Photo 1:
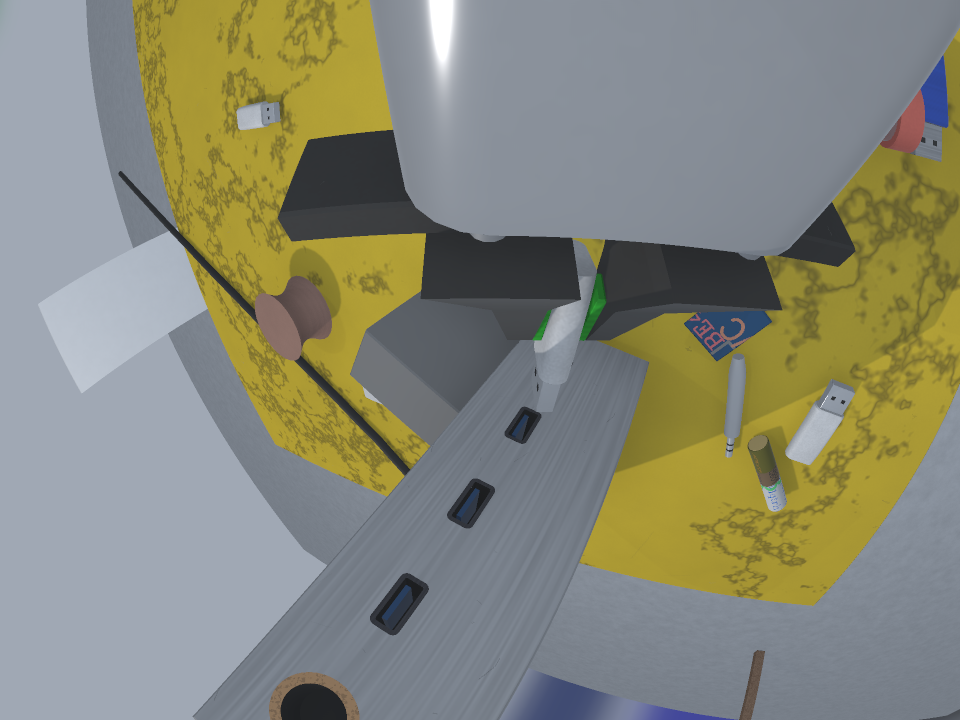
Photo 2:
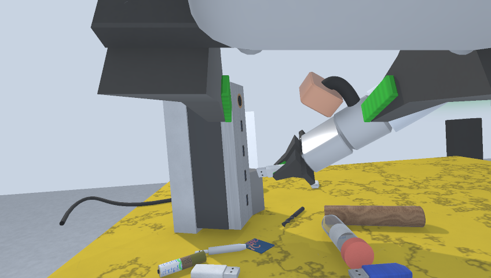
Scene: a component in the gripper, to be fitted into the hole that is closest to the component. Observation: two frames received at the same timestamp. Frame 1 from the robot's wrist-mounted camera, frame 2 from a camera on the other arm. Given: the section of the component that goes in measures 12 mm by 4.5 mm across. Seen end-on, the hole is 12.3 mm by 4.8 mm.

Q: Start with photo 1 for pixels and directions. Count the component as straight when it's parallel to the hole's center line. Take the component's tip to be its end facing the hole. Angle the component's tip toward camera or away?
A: toward

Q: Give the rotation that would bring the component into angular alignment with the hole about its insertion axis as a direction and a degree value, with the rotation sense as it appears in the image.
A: clockwise 29 deg

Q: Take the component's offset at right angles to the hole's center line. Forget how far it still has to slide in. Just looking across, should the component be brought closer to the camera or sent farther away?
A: farther away

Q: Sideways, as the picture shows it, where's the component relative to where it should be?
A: Too far right

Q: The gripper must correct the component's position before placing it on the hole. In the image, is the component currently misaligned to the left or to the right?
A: To the right

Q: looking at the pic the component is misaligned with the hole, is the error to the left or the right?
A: to the right
